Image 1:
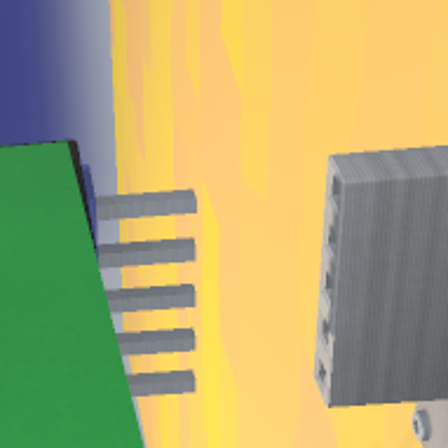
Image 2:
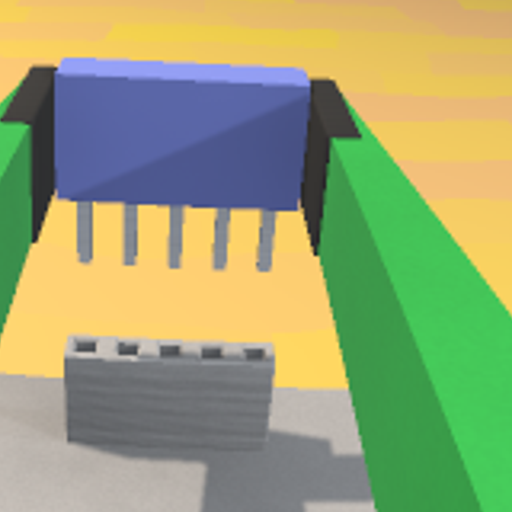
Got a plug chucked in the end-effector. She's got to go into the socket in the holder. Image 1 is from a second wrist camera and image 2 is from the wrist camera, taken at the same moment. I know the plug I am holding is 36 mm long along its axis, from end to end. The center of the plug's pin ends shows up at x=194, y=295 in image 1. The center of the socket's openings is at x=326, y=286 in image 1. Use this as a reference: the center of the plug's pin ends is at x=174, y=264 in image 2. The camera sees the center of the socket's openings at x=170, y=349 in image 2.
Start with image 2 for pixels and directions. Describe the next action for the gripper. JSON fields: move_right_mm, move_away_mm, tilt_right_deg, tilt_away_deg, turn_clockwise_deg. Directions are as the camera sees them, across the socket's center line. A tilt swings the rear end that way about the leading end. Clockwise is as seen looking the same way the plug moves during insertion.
{"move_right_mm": -0.1, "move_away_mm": -0.2, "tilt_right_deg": 0, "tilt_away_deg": 0, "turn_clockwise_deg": 0}

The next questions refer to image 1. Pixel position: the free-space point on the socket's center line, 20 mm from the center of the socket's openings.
x=184, y=297

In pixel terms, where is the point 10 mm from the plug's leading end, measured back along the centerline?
x=124, y=300

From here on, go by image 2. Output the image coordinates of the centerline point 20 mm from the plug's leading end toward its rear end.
x=179, y=162

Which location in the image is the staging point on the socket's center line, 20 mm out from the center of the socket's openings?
x=174, y=258

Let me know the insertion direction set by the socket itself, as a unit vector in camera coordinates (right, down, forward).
[-0.05, 0.95, 0.30]

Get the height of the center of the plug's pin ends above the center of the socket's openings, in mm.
18.5

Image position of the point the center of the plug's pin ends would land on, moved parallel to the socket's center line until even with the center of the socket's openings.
x=170, y=348

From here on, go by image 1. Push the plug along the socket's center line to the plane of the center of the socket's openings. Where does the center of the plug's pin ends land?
x=326, y=285

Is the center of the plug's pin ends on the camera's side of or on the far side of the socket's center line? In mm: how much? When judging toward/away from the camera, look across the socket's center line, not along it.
0.1 mm to the far side
